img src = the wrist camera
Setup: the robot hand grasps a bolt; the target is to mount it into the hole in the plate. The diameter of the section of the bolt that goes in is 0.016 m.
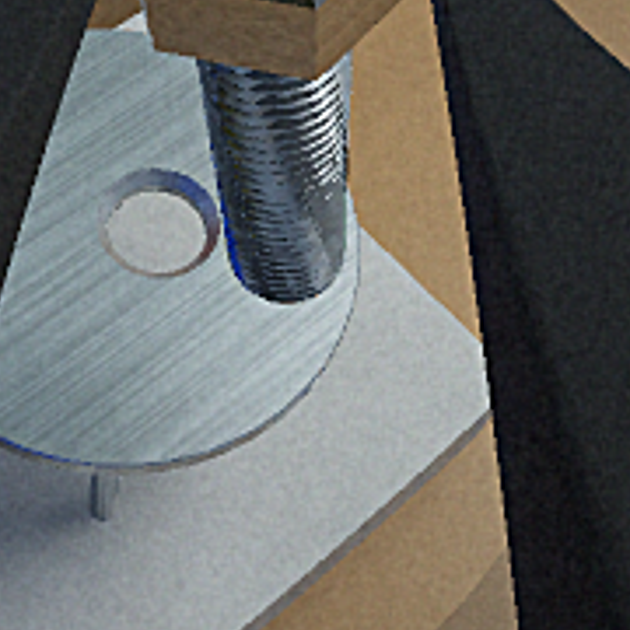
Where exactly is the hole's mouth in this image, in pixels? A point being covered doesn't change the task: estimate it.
(158, 222)
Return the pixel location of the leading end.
(286, 252)
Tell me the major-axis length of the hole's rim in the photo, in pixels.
100 px
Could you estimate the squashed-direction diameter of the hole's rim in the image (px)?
87 px
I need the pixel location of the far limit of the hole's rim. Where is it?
(168, 180)
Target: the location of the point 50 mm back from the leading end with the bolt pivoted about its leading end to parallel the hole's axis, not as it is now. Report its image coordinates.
(353, 35)
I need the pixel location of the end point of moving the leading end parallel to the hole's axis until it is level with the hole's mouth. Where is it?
(254, 353)
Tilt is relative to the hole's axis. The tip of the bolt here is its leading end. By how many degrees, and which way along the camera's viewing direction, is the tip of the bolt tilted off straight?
6° away from the camera
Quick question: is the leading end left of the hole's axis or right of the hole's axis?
right
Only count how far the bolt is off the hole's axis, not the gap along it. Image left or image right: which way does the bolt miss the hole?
Image right
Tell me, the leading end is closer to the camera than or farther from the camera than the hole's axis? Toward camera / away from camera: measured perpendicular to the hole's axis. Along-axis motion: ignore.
closer
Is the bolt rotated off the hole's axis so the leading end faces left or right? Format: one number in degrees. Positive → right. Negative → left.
9
